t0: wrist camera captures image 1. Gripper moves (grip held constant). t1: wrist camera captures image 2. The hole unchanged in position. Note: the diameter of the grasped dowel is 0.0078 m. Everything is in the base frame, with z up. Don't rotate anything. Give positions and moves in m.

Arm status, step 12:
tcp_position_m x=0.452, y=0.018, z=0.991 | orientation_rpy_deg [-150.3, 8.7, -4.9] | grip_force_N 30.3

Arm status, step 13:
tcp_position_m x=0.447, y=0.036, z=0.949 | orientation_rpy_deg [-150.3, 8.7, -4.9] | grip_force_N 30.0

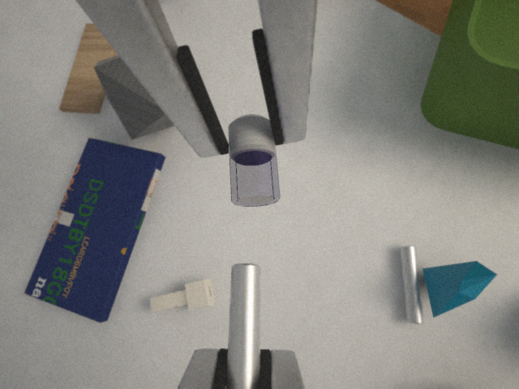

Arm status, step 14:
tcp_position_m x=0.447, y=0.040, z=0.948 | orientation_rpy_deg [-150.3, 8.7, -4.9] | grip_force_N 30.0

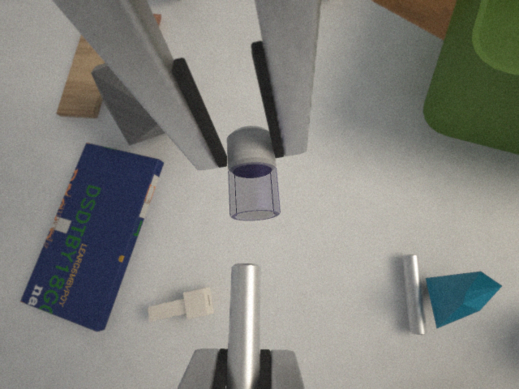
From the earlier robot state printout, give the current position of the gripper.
x=0.447, y=0.040, z=0.948

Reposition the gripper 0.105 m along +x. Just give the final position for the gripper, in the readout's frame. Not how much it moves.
x=0.552, y=0.040, z=0.948

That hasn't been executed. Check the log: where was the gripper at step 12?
x=0.452, y=0.018, z=0.991
